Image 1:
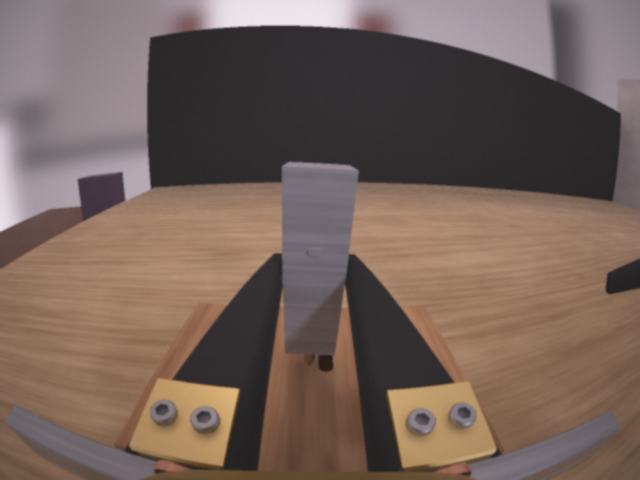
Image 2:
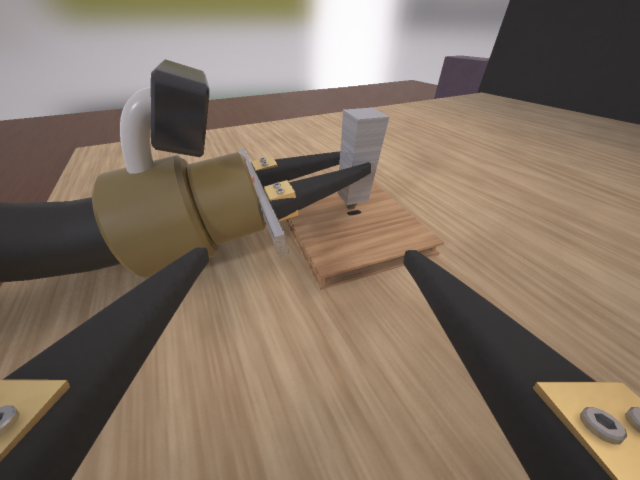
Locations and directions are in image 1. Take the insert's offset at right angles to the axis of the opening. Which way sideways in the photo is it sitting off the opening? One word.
left
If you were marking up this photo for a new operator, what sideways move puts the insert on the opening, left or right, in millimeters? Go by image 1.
Right, 7.0 mm
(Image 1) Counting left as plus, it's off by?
7.0 mm
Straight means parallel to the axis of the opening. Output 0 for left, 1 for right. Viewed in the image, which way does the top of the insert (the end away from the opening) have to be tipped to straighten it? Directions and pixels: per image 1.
0
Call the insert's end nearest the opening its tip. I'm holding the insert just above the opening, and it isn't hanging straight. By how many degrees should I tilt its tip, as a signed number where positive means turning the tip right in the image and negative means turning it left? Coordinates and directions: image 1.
2°
